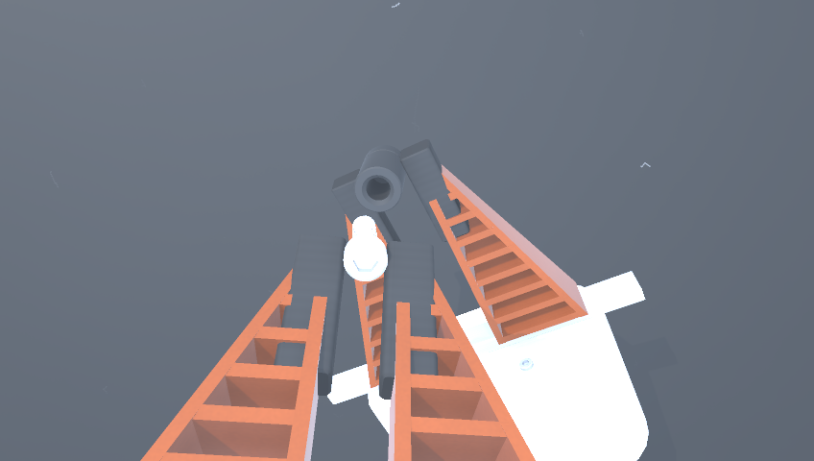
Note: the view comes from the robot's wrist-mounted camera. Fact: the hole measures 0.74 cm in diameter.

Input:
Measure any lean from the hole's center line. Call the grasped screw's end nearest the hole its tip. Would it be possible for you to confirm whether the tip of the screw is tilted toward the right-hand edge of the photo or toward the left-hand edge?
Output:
It is tilted toward the left-hand edge.

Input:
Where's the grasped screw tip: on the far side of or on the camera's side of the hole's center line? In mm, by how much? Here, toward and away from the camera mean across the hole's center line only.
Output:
Camera's side, 1 mm

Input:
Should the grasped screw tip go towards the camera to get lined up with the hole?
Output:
No

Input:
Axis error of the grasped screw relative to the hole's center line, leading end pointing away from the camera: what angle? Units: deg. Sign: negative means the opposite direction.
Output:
11.2

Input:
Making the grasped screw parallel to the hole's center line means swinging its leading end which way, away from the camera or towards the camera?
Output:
Towards

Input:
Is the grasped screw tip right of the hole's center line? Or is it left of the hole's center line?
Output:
Left

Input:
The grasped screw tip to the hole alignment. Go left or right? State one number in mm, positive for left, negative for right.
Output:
-1

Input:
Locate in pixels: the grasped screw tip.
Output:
[364, 226]

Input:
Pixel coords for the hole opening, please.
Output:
[377, 190]

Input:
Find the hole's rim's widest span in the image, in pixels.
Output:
25 px

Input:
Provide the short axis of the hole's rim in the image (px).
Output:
23 px

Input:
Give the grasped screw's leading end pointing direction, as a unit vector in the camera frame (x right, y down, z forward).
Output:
[-0.08, -0.27, 0.96]

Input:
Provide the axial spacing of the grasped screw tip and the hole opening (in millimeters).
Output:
29 mm

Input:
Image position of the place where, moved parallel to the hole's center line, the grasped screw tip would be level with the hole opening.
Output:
[376, 186]
